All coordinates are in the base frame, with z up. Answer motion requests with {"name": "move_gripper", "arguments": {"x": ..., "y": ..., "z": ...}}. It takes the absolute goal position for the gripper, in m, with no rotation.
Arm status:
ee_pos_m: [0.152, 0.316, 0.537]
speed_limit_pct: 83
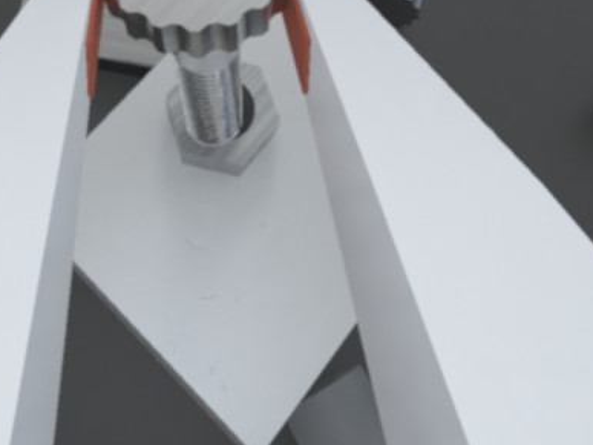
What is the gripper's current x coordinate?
0.152 m
